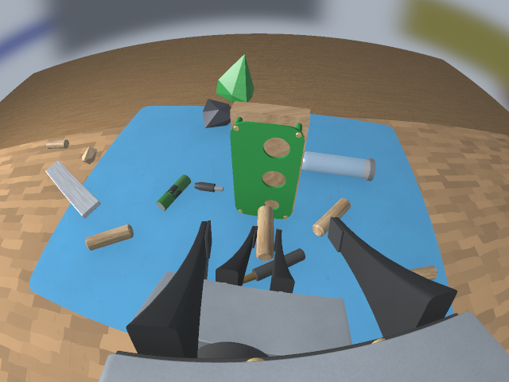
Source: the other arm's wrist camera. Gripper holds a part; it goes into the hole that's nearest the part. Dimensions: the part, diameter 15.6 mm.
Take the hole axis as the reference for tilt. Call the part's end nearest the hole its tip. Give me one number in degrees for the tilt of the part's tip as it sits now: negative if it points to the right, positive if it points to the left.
+7°
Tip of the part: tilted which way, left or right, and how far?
7° to the left
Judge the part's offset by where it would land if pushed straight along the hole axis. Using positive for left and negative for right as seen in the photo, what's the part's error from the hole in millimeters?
+5.1 mm
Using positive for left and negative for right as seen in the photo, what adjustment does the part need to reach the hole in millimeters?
-5.1 mm
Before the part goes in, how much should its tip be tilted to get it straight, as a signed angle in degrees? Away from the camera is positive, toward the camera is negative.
-6°
